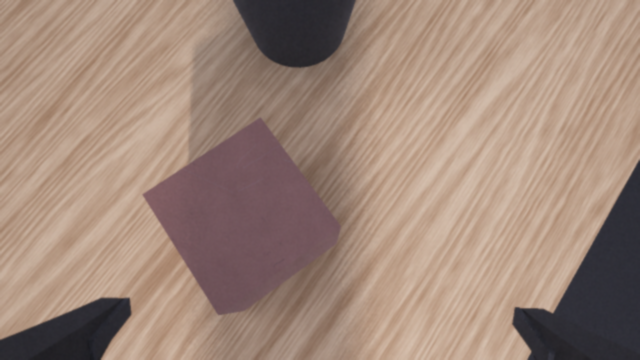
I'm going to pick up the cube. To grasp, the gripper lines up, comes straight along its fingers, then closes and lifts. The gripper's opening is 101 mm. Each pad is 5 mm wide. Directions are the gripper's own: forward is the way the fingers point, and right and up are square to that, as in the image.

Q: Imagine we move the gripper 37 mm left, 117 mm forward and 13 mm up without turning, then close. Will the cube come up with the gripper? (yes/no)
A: yes

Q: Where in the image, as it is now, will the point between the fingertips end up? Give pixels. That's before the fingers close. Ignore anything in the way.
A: [252, 163]

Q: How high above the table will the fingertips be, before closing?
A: 22 mm
